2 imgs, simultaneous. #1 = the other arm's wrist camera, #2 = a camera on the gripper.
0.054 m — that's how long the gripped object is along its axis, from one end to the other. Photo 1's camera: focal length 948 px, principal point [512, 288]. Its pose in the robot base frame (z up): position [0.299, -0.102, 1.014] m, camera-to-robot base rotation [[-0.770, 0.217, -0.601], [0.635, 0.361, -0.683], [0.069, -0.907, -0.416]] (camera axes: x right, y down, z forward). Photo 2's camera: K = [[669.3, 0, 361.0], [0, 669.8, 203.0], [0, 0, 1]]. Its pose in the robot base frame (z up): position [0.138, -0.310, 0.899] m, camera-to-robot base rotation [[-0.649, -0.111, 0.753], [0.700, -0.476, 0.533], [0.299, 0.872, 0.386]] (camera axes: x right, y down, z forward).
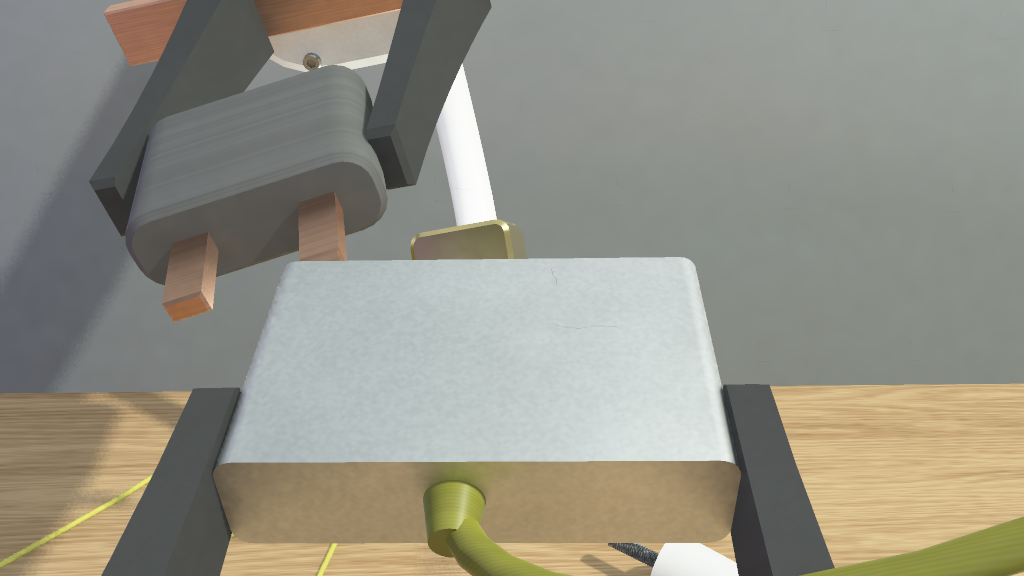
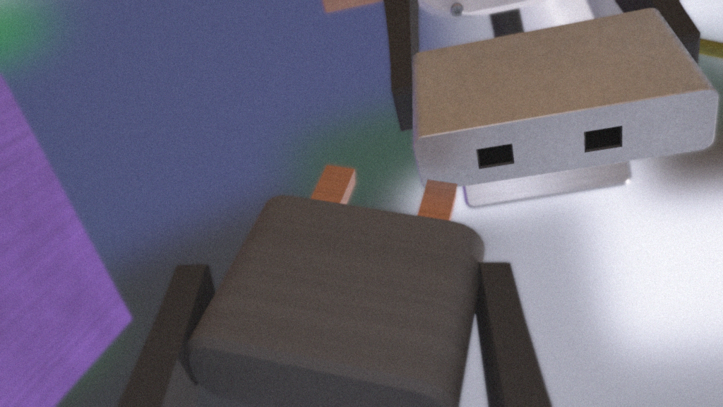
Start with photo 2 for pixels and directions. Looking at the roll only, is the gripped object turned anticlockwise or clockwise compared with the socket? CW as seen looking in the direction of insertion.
Clockwise
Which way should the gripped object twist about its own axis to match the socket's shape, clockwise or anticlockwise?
Anticlockwise
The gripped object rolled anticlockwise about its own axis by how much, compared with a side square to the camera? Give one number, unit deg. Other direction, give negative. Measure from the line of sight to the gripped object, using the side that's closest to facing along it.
15
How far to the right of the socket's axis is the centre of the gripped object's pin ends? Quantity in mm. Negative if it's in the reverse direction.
-33.3
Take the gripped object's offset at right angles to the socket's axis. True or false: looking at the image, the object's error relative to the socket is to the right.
False
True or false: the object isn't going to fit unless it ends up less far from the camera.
True
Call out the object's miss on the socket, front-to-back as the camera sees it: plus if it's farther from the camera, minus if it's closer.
+0.7 mm
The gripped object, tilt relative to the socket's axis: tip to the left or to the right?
Right
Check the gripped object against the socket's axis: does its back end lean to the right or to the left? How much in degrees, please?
Left, 12°
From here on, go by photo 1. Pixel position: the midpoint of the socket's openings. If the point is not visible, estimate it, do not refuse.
[471, 295]
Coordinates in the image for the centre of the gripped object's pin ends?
[255, 286]
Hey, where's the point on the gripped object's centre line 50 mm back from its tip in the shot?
[262, 134]
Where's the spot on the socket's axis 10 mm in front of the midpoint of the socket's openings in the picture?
[475, 255]
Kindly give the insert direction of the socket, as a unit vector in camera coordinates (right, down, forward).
[-0.02, 0.62, -0.79]
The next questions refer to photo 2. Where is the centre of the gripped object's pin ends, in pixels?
[391, 179]
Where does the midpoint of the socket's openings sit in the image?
[548, 148]
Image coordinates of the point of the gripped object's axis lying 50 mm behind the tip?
[322, 371]
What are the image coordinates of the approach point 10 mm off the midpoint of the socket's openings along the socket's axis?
[556, 176]
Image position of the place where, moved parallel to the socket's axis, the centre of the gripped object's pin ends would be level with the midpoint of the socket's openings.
[391, 171]
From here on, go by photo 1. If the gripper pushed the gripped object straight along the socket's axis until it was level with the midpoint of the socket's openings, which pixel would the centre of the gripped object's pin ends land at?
[250, 299]
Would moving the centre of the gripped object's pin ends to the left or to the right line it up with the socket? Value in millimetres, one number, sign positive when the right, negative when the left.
31.7
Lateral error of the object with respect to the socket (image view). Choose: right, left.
Left
